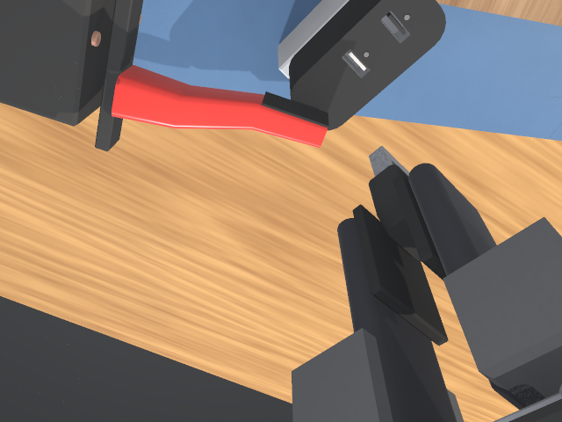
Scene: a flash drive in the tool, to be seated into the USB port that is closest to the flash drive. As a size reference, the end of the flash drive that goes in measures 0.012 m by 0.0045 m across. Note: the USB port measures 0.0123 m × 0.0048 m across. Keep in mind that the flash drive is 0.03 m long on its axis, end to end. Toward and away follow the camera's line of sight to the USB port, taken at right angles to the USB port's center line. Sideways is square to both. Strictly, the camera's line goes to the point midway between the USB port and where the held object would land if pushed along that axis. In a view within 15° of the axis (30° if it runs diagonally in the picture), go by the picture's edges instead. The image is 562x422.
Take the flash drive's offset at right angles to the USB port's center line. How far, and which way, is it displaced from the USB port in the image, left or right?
1.1 mm left

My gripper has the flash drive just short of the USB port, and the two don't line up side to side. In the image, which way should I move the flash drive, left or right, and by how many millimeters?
Right, 1.1 mm

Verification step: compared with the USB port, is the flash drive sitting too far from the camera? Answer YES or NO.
NO
